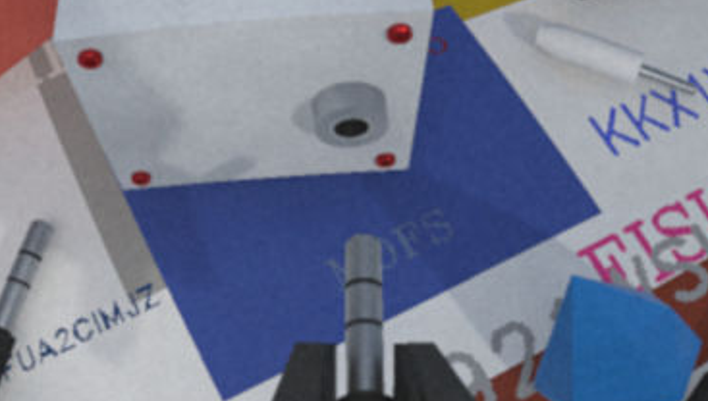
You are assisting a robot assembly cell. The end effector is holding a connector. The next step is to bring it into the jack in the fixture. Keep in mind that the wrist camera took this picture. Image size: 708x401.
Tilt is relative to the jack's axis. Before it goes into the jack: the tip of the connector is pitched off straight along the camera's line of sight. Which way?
Away from the lens
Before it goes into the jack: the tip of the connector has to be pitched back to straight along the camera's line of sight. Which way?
Toward the lens
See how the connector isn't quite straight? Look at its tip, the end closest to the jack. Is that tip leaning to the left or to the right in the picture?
Right
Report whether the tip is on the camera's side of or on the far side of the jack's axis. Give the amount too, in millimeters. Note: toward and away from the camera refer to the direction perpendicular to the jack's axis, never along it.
1.9 mm to the camera's side
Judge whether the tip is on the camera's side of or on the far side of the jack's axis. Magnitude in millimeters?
1.9 mm to the camera's side
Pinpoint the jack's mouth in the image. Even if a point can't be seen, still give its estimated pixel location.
(351, 128)
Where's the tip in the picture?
(362, 240)
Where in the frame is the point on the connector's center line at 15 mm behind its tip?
(364, 317)
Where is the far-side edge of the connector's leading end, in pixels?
(363, 246)
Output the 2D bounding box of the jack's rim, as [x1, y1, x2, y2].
[334, 118, 369, 137]
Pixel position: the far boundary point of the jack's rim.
(352, 137)
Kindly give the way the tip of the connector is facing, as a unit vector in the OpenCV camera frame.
[0.00, -0.93, 0.37]
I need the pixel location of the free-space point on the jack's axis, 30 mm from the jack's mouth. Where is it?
(365, 270)
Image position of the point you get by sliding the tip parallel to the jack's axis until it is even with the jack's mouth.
(351, 122)
